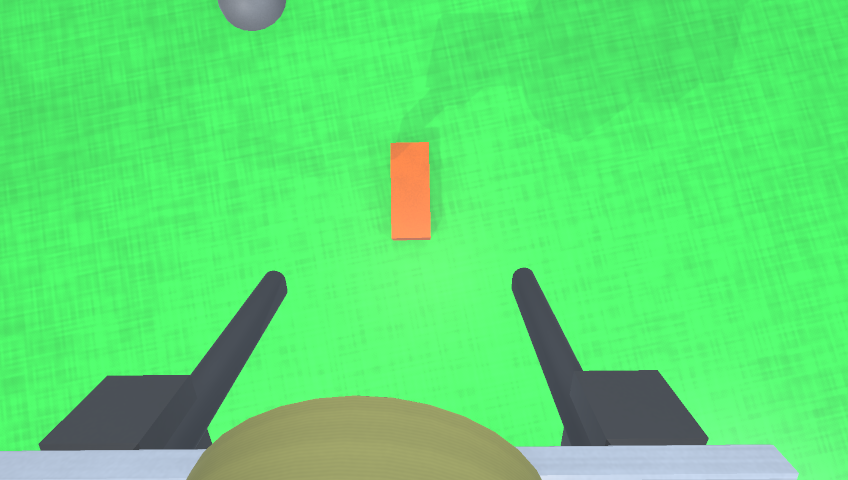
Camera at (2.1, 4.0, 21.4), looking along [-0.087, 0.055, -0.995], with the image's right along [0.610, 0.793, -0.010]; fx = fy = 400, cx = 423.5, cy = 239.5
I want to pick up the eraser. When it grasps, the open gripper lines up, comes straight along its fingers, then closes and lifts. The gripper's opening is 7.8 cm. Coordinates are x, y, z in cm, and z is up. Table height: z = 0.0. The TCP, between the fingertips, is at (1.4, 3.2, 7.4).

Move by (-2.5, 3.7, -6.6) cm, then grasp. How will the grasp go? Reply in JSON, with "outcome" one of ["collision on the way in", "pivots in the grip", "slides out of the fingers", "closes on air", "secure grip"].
{"outcome": "secure grip"}

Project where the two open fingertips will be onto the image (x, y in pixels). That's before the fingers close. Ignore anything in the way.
(360, 201) and (509, 199)

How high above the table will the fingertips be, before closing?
0.8 cm

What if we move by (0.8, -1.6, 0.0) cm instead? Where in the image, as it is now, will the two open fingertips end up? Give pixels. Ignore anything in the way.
(263, 329) and (489, 327)

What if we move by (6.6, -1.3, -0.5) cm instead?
(373, 458) and (599, 456)

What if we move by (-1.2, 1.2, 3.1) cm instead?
(258, 219) and (540, 216)

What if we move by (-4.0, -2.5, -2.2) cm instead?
(201, 242) and (391, 240)
